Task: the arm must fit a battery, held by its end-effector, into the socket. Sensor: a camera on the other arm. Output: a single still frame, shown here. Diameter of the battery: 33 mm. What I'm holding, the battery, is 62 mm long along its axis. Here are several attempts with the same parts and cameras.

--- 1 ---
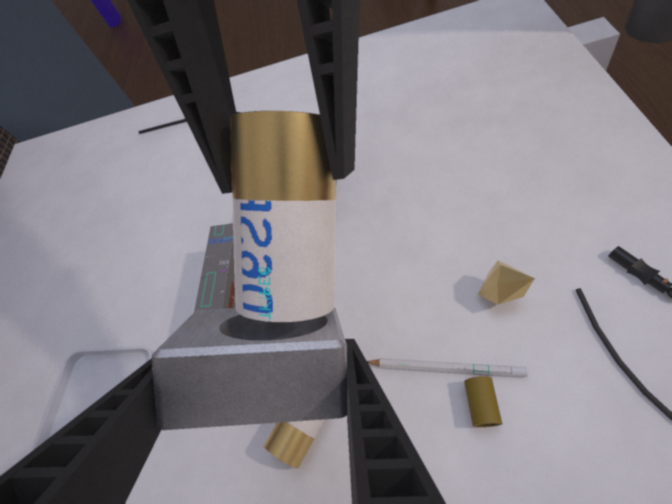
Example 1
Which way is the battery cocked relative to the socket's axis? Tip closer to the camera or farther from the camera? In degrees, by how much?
farther, 3 deg

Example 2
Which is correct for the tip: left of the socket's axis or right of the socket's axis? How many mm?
right, 4 mm

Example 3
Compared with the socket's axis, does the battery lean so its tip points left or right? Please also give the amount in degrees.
left, 2 deg

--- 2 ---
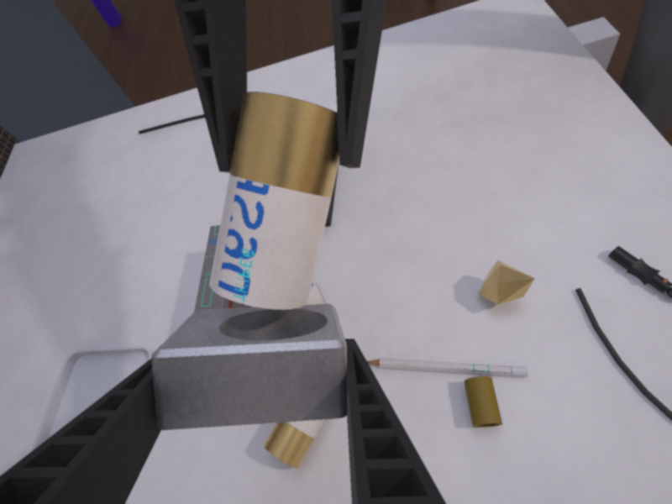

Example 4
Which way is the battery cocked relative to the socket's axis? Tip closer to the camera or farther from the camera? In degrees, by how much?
farther, 5 deg

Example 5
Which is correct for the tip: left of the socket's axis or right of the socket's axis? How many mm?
left, 4 mm

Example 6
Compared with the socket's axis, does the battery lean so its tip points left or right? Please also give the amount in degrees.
left, 14 deg

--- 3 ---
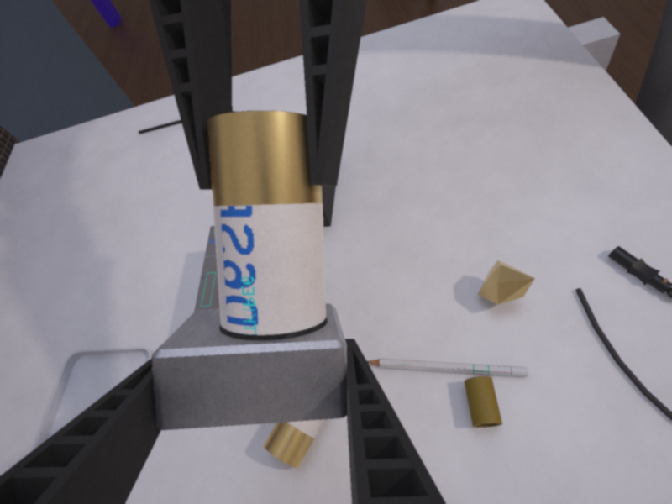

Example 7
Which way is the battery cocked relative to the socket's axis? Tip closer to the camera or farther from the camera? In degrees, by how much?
0 deg

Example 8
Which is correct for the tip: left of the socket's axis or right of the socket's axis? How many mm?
0 mm

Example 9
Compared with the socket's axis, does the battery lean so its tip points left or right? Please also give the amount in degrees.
0 deg

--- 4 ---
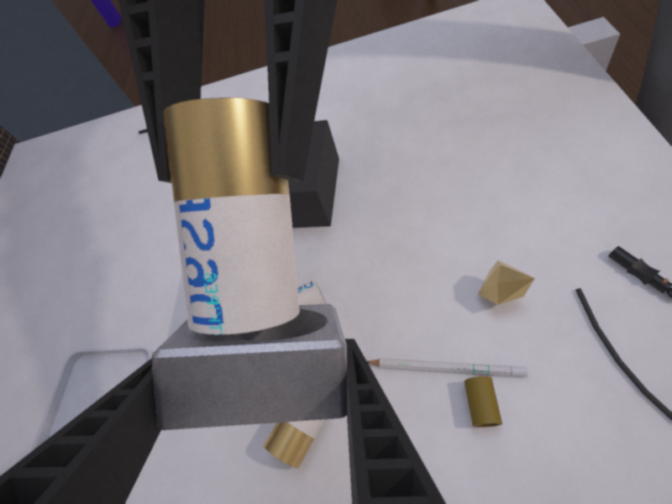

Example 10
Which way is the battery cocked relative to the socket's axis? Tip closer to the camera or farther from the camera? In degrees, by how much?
closer, 1 deg

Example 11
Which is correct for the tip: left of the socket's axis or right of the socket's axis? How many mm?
left, 9 mm

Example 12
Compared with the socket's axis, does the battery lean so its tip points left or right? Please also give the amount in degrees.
right, 2 deg

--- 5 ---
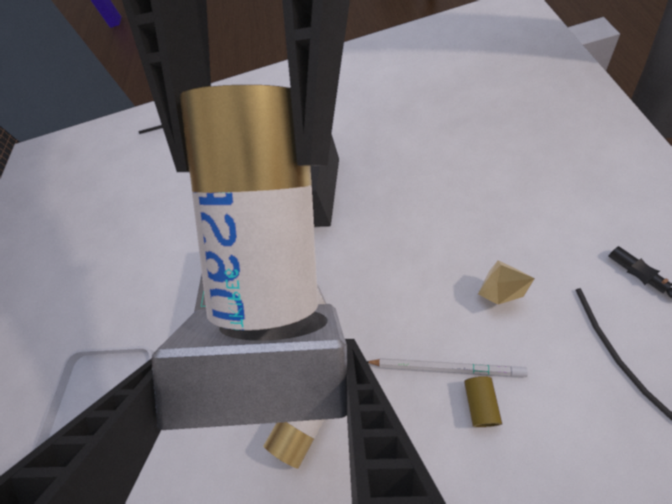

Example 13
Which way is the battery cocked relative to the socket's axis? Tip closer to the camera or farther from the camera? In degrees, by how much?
farther, 5 deg

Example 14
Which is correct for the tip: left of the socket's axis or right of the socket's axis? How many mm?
left, 3 mm

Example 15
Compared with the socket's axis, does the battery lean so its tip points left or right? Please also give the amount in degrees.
right, 2 deg

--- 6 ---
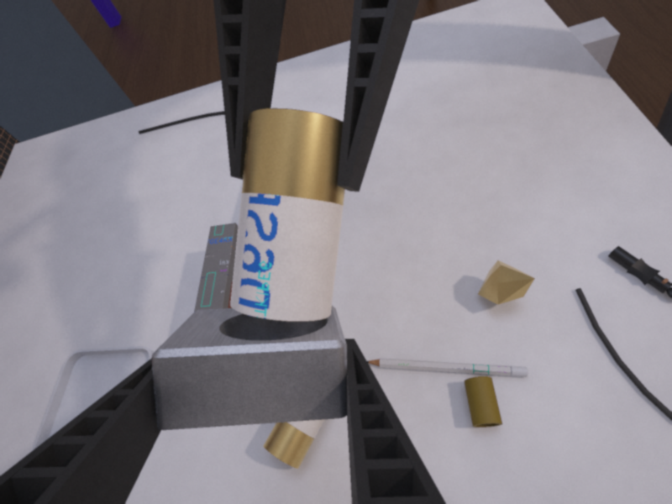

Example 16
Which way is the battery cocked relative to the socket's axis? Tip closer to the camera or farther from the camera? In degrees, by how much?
closer, 2 deg

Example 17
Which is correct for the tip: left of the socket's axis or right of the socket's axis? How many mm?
right, 2 mm

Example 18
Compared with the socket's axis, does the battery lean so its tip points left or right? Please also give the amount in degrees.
left, 9 deg
